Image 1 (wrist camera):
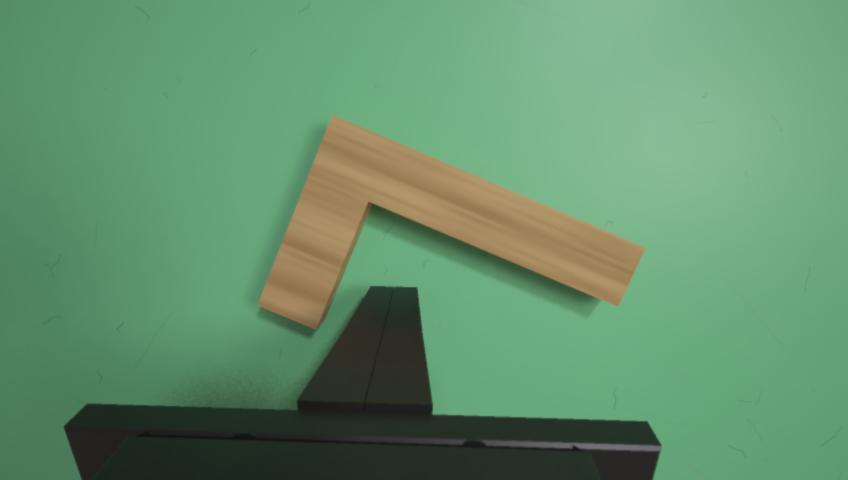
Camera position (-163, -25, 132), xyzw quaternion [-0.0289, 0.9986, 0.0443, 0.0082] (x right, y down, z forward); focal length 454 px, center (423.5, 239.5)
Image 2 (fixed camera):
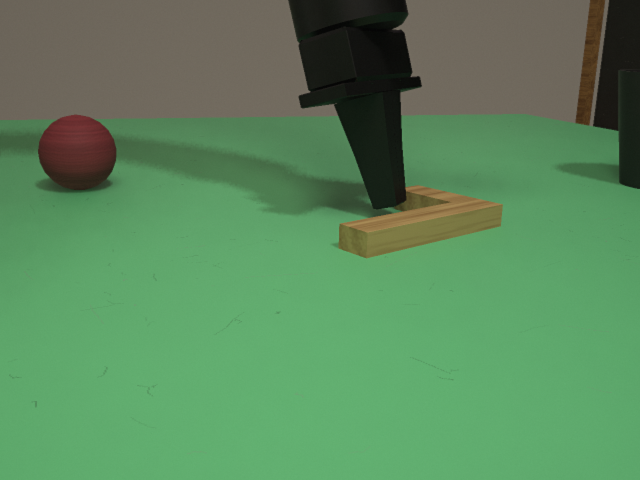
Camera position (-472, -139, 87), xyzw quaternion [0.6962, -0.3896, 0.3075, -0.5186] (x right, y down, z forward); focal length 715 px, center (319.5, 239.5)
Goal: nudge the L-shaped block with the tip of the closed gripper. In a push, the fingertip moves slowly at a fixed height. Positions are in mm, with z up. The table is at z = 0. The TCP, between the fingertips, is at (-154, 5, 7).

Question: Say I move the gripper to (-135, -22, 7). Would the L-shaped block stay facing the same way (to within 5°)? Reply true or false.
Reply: false

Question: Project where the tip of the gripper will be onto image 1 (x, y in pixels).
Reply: (331, 207)
